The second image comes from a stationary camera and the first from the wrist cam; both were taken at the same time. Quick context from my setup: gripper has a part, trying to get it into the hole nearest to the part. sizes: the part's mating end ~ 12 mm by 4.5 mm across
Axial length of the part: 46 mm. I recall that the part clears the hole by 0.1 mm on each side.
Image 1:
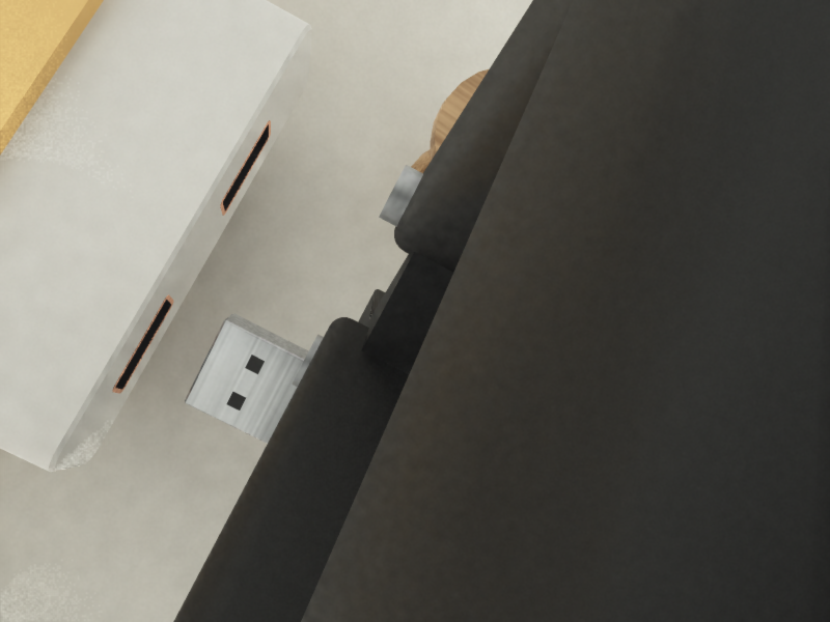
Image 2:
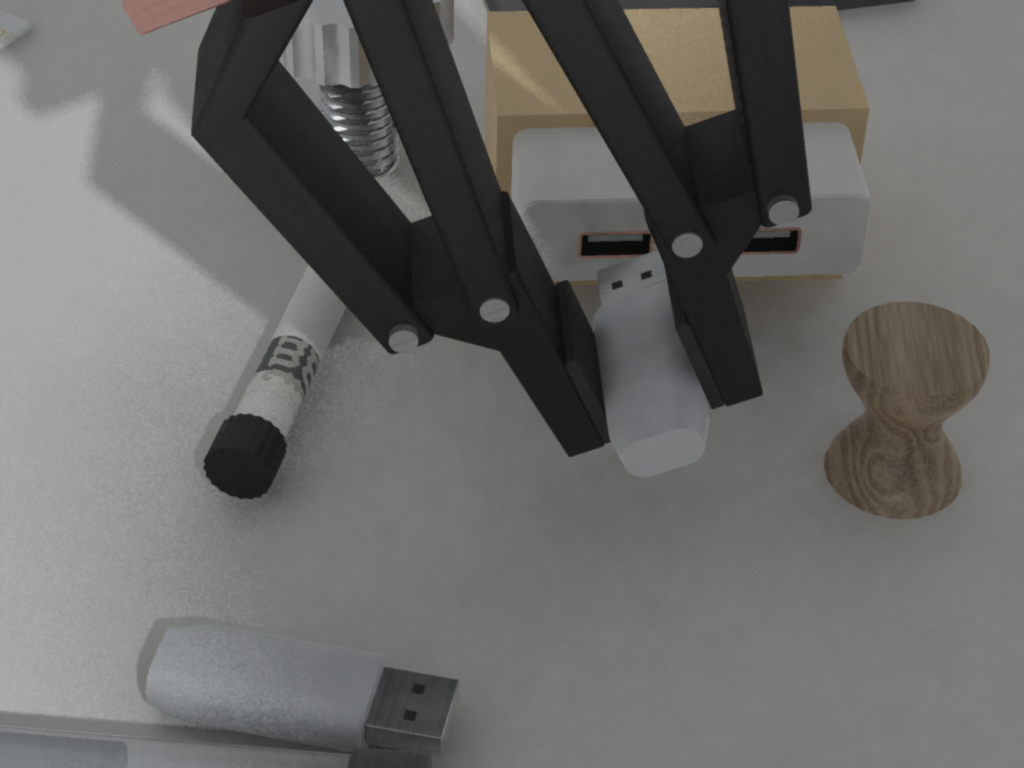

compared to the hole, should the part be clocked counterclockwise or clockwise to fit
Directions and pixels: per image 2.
clockwise

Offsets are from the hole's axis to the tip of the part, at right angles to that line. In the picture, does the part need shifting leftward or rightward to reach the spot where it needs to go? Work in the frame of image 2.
It needs shifting leftward.
